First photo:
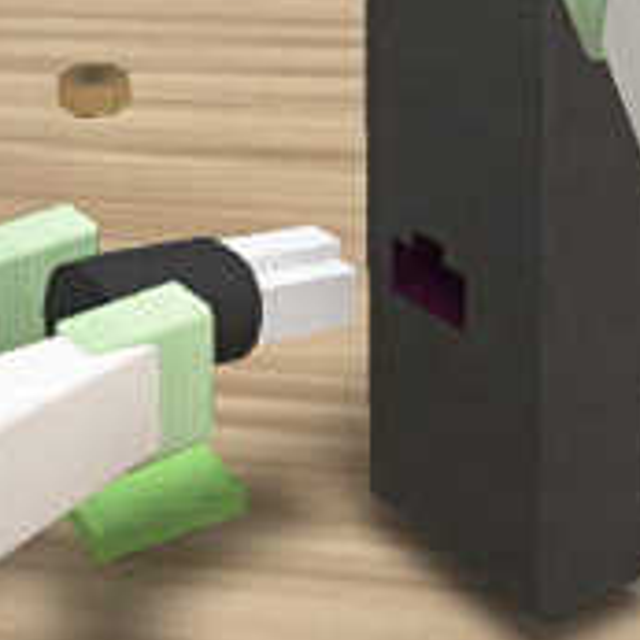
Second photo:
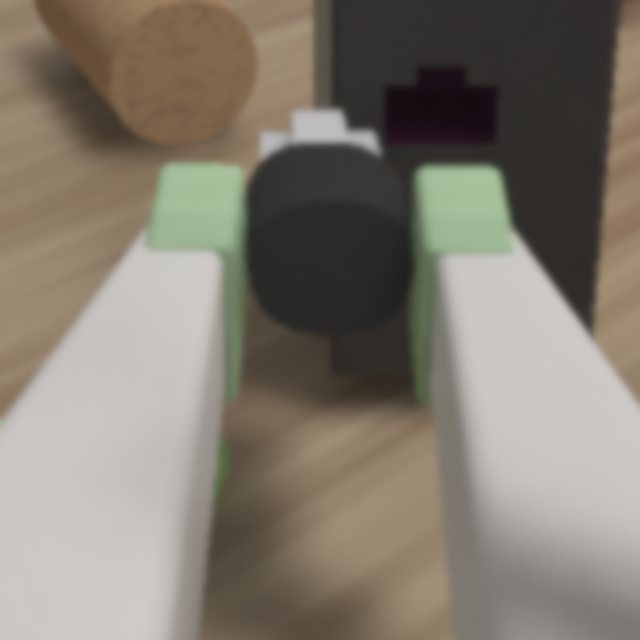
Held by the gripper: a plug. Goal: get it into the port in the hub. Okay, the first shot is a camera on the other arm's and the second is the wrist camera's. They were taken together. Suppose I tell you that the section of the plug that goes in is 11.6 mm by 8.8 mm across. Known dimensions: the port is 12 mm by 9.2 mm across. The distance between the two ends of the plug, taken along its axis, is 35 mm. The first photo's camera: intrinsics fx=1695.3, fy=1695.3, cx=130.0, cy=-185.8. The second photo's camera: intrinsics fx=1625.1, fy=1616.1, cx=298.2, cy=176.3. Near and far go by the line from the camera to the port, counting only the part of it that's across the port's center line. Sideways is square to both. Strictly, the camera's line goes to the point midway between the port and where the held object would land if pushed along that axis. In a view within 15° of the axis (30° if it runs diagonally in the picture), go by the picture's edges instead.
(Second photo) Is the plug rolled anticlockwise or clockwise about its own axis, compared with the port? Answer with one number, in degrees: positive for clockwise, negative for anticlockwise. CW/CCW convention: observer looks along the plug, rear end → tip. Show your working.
Across its tip, its midline runs from (260, 162) to (372, 162)
Matched to the port, that would run from (260, 163) to (372, 161)
So it's rolled about 1° clockwise
=> 1
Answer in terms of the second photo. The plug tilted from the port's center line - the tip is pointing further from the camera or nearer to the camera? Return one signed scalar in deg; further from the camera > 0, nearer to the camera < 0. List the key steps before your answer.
Tip at (316, 162)
30 mm back along its center line: (329, 251)
If it were straight, that would be at (313, 308)
The difference has a component of 53.1 px nearer to the camera
At about 10.01 px/mm, that's 53.1 / 10.01 = 5.3 mm
Its rear end leans asin(5.3 / 30) = 10° that way, so its tip points further from the camera
=> 10
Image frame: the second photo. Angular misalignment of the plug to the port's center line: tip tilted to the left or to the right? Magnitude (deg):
left, 3°
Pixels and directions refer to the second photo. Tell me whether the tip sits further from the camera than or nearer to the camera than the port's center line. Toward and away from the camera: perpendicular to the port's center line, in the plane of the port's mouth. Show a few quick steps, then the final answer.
The second photo: tip at (316, 162), port at (440, 114)
The first photo: tip at (322, 277), port at (428, 283)
Let g be the gap along the axis, d the offset away from the second photo's camera, and s the offset to the right in the second photo
s ≈ -13.3 mm
In the second photo it looks 3.0 mm out along the axis: 0.41 g + 0.91 d + 0.09 s = 3.0
In the first photo it looks 11.3 mm out along the axis: 0.81 g + 0.31 d - 0.5 s = 11.3
Solving: g = 4.8 mm, d = 2.4 mm
=> further
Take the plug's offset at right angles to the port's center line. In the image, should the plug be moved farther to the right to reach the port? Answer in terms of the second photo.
Yes
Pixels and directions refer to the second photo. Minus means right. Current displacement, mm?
13.3 mm
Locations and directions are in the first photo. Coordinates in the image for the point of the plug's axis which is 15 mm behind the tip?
(223, 296)
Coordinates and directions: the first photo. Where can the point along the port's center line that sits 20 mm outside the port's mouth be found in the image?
(286, 339)
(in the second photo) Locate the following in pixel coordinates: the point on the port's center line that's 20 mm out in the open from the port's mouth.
(453, 199)
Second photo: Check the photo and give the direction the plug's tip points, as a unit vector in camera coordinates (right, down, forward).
[-0.03, -0.27, 0.96]
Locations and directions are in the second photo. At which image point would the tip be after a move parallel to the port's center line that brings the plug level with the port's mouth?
(316, 143)
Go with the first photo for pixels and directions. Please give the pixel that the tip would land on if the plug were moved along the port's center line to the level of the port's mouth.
(353, 266)
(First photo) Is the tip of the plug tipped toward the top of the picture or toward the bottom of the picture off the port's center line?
down
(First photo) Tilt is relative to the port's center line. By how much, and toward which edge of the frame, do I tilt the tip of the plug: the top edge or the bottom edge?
7° toward the top edge
